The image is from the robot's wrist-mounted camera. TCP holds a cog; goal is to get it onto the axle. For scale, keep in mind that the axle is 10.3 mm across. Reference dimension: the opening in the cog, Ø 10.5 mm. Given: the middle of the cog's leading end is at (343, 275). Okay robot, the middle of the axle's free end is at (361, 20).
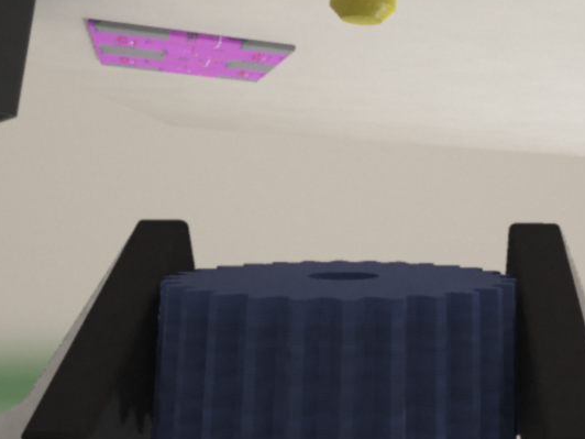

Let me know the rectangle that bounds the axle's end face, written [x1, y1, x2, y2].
[341, 15, 381, 25]
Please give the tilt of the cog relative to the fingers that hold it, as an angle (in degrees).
54°
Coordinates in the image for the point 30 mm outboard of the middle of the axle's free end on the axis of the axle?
(345, 220)
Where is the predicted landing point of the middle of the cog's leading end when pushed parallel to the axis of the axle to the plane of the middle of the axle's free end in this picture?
(363, 22)
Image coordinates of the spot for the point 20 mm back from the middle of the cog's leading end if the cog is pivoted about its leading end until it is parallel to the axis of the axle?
(331, 422)
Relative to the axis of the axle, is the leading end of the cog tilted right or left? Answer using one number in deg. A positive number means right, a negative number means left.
-3
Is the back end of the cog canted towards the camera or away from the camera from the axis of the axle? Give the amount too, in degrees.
0°
